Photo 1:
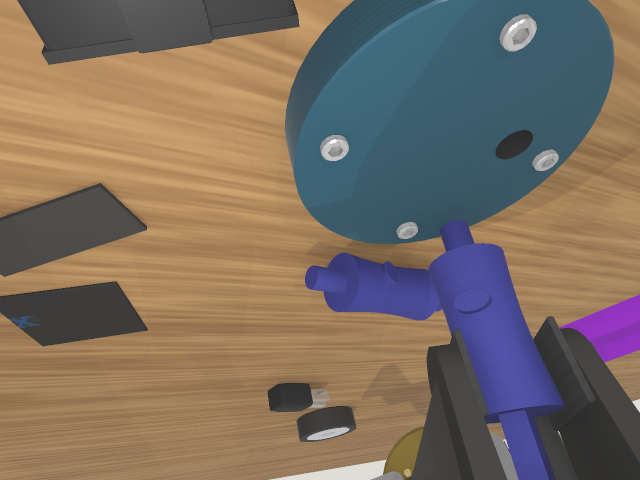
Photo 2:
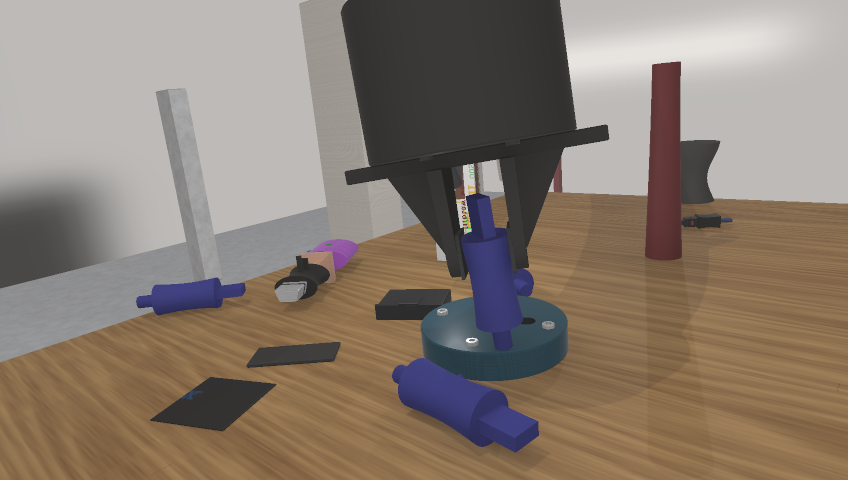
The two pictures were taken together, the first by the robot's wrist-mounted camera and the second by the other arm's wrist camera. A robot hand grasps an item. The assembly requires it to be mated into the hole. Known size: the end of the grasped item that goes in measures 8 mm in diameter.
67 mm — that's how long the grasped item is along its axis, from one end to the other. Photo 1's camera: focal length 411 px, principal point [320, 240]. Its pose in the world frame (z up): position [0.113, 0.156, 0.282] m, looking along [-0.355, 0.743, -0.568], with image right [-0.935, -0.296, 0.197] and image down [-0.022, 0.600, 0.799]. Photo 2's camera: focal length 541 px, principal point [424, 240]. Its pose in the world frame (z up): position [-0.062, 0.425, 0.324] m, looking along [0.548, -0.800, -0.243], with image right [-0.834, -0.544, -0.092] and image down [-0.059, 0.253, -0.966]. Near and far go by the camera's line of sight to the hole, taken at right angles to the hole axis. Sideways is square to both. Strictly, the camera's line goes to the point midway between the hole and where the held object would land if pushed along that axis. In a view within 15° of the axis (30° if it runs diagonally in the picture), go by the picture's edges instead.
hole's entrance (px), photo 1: [514, 145]
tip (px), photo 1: [453, 227]
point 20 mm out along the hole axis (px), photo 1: [559, 210]
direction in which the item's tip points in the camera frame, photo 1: [-0.10, -0.84, 0.54]
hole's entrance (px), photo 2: [526, 321]
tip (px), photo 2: [503, 346]
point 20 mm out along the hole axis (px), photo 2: [524, 281]
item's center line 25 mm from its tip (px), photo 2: [494, 293]
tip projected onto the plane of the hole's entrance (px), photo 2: [503, 347]
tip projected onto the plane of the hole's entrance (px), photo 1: [452, 226]
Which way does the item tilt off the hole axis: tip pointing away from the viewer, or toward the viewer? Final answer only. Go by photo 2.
away
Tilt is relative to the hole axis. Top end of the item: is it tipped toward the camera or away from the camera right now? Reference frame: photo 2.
toward
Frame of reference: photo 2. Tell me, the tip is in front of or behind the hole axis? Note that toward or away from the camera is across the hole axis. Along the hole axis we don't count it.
in front
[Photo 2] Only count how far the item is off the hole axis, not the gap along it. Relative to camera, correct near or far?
Far
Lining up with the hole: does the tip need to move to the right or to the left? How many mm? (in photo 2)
10.7 mm right
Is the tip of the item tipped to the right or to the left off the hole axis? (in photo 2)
right
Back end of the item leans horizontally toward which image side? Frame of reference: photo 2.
Left
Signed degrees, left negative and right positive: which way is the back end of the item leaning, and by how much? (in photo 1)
-6°
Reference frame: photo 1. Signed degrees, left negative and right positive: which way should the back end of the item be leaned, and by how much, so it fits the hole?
+6°
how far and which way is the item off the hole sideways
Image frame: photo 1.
22.5 mm left
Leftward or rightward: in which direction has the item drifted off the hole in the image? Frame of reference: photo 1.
Leftward
